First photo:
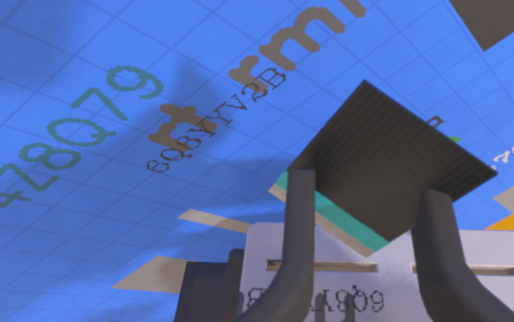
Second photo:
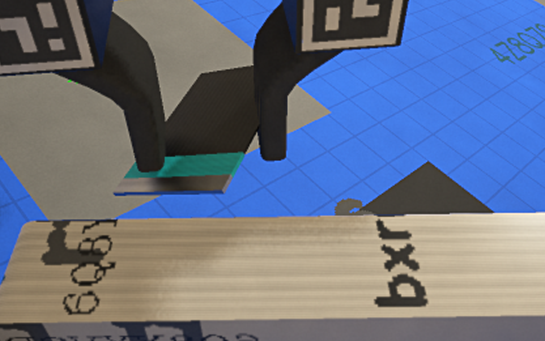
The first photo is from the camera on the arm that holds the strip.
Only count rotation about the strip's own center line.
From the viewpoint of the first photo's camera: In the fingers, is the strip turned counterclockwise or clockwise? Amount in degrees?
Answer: clockwise, 23°
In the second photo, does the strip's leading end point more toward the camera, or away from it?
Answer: toward
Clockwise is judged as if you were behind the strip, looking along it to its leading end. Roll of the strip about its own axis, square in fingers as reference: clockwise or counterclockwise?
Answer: clockwise
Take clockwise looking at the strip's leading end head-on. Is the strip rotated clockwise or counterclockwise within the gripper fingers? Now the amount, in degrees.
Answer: counterclockwise, 23°
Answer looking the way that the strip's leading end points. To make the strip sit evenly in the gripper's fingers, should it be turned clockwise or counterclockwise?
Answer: counterclockwise
